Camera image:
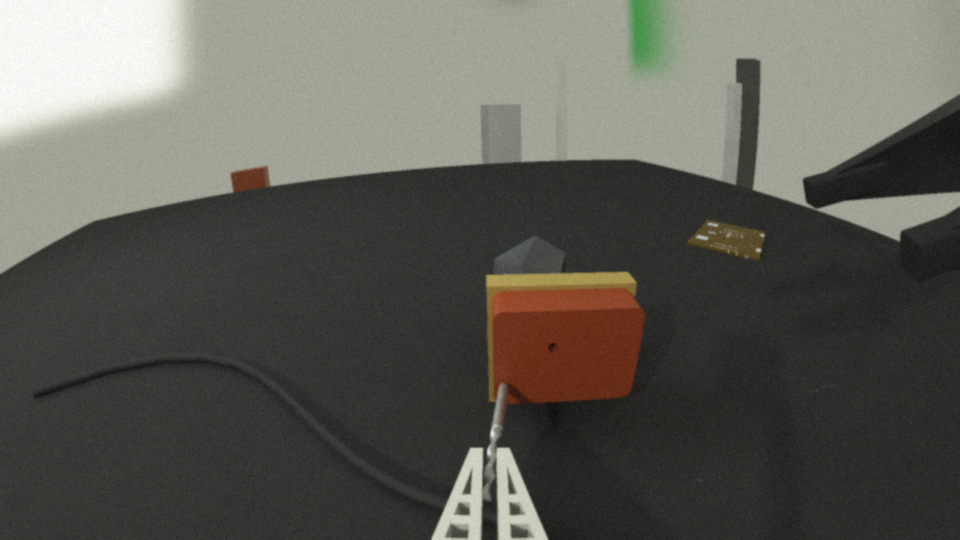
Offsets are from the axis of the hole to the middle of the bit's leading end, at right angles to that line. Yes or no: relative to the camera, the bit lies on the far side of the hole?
Yes
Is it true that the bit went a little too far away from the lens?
Yes
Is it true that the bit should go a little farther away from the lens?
No
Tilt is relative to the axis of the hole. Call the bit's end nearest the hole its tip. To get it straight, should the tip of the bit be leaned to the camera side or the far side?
Lean it 4° to the camera side.
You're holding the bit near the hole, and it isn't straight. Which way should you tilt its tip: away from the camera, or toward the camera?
toward
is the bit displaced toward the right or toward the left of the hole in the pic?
toward the left
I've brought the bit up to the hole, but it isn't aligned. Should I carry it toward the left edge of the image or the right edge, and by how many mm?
The right edge, 20.6 mm
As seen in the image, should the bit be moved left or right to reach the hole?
Right
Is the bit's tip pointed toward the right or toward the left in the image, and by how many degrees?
Toward the right, 6°
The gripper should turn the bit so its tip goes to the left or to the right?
So the tip goes to the left.
